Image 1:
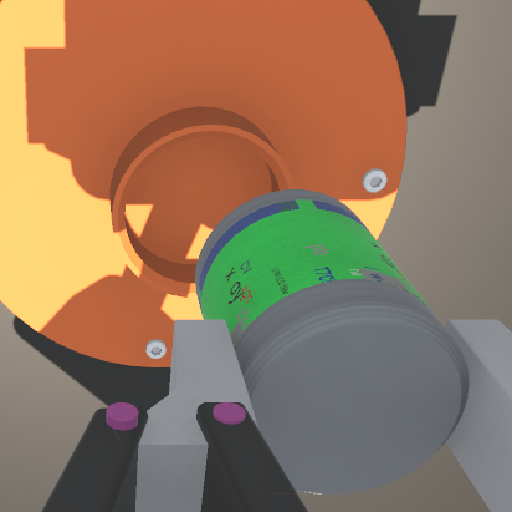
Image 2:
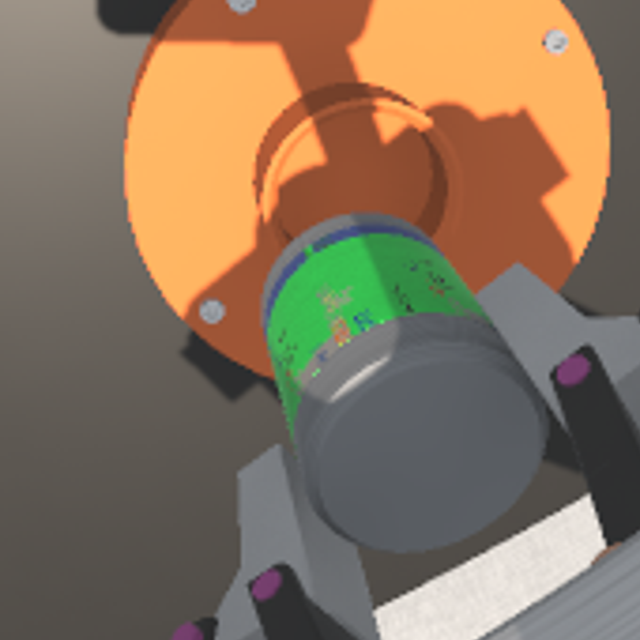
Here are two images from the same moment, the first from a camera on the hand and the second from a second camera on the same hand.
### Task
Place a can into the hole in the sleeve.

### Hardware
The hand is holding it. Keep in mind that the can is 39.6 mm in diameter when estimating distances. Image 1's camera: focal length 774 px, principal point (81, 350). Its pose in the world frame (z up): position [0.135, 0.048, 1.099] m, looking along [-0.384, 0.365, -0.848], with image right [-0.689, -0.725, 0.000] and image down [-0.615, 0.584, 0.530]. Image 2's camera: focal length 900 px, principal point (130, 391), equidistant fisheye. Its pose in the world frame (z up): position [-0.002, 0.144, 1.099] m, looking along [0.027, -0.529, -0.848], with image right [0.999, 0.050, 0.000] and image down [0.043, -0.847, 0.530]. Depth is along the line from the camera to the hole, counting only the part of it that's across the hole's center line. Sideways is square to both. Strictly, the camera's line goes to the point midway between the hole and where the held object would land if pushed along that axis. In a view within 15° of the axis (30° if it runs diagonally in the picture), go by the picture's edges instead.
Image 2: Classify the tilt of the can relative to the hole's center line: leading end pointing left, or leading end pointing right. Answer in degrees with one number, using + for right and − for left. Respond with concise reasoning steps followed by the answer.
Leading end at (355, 300)
50 mm back along its center line: (423, 444)
If it were straight, that would be at (423, 444)
The difference has a component of 0.1 px right
At about 6.38 px/mm, that's 0.1 / 6.38 = 0.0 mm
Its tail end leans asin(0.0 / 50) = 0° that way
Answer: 0
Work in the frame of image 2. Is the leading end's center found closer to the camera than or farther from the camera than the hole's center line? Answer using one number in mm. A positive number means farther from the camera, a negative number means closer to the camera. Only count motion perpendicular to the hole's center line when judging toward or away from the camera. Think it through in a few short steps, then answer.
Image 2: leading end at (355, 300), hole at (365, 200)
Image 1: leading end at (280, 269), hole at (203, 216)
Let g be the gap along the axis, d the offset away from image 2's camera, and s the offset to the right in image 2
s ≈ -12.8 mm
In image 2 it looks 15.5 mm out along the axis: 0.41 g + 0.91 d + 0.07 s = 15.5
In image 1 it looks 17.2 mm out along the axis: 0.4 g - 0.78 d - 0.48 s = 17.2
Solving: g = 33.4 mm, d = 3.0 mm
Answer: 3.0
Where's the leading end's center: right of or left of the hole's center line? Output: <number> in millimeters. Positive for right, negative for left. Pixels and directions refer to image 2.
-12.8
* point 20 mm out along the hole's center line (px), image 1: (214, 248)
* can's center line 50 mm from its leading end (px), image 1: (343, 396)
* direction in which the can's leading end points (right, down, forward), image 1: [0.00, -0.53, 0.85]
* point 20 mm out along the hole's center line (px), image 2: (387, 233)
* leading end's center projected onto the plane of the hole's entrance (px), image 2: (324, 237)
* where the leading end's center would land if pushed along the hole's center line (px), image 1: (253, 213)
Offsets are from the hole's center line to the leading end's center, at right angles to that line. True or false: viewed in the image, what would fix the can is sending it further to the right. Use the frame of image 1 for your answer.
False
